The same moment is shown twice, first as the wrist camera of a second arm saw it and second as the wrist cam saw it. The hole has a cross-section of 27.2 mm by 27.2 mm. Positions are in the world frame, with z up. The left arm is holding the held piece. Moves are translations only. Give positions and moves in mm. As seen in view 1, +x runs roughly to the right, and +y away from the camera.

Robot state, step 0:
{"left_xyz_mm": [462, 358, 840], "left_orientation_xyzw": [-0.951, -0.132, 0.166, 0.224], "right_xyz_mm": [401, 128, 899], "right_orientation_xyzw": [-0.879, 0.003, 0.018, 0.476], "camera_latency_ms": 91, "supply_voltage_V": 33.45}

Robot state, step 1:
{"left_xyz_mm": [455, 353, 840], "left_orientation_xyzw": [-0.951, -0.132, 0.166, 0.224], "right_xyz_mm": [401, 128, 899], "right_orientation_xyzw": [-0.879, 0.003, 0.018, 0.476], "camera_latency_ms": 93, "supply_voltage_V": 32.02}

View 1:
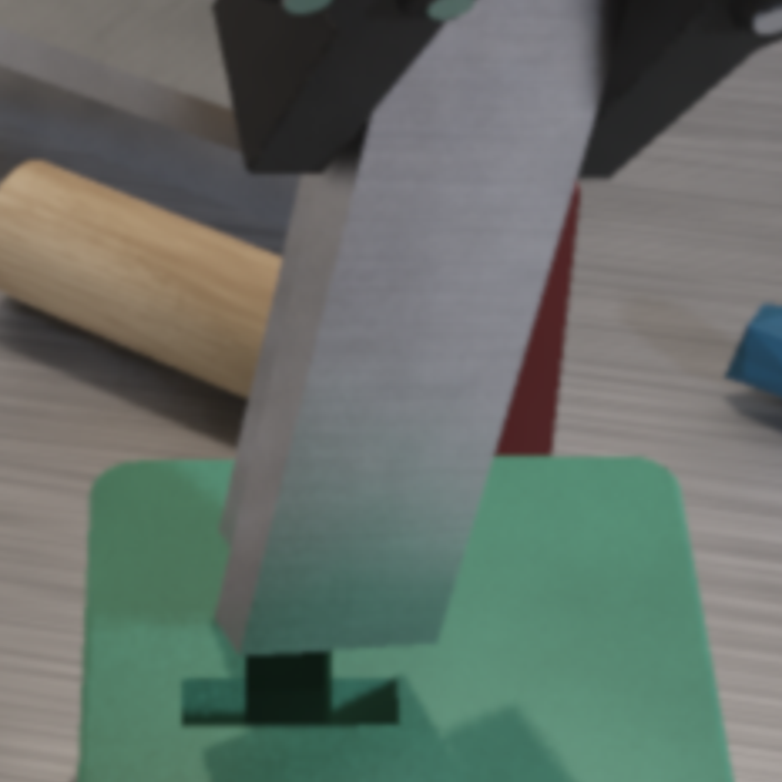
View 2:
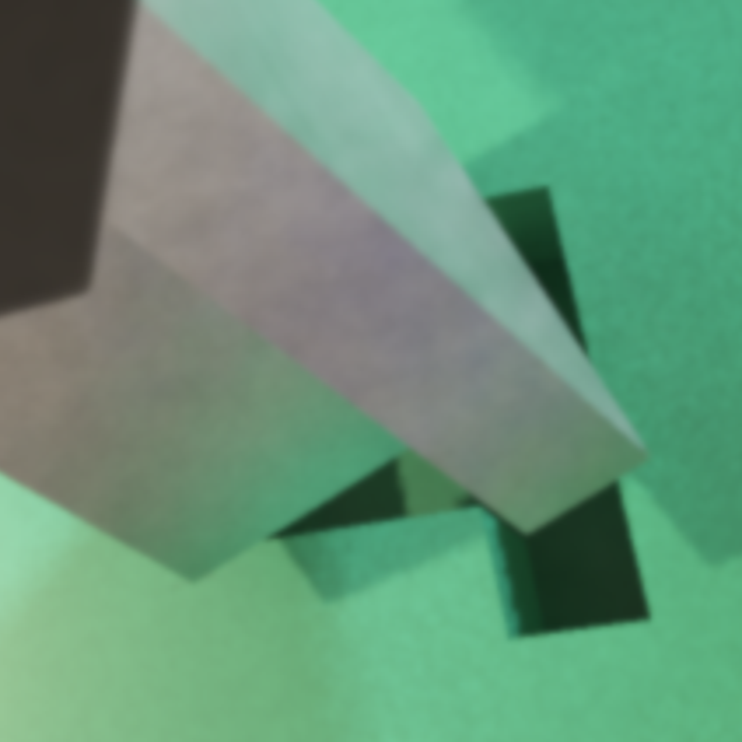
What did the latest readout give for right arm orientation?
[-0.879, 0.003, 0.018, 0.476]
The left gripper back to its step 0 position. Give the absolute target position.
[462, 358, 840]
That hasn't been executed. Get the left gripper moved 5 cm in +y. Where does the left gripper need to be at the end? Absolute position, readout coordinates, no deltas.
[455, 403, 840]
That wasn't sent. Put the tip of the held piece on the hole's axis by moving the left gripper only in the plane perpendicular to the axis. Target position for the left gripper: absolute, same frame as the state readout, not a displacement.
[454, 353, 840]
